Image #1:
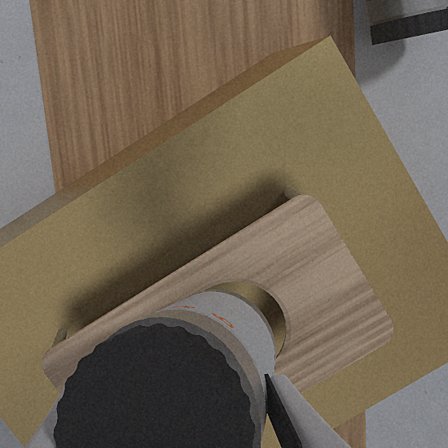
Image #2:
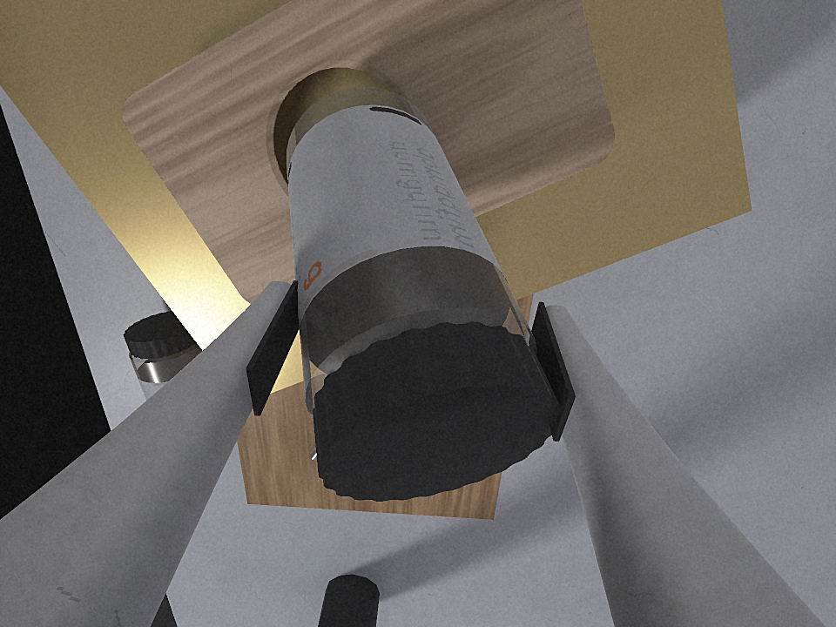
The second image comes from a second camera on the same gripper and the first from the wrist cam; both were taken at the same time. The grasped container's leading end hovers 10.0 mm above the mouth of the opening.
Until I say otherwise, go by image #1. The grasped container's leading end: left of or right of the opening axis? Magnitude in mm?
7.0 mm left
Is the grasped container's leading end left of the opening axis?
Yes
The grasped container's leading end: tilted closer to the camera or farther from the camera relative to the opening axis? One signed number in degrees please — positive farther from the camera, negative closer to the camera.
25
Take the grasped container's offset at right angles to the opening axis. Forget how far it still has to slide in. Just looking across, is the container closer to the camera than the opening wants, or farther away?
closer
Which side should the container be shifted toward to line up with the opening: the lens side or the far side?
the far side
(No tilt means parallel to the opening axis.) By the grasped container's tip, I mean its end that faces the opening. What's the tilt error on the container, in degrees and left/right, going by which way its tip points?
12° right
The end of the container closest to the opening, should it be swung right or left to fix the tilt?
It should be swung left.
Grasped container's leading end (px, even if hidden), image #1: (220, 345)
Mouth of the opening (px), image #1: (233, 333)
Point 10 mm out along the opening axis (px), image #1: (237, 346)
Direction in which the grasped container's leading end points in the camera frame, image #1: [0.29, 0.21, 0.93]
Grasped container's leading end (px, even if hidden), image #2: (362, 159)
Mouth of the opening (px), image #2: (344, 149)
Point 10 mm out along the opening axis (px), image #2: (339, 154)
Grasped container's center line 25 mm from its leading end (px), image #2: (376, 208)
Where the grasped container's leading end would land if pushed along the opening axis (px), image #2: (367, 155)
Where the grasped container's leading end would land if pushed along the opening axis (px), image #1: (216, 332)
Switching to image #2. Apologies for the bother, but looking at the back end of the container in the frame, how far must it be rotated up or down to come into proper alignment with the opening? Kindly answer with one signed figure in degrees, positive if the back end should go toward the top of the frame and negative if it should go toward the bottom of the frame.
+23°
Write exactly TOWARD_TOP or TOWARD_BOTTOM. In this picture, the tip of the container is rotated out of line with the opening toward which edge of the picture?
TOWARD_TOP
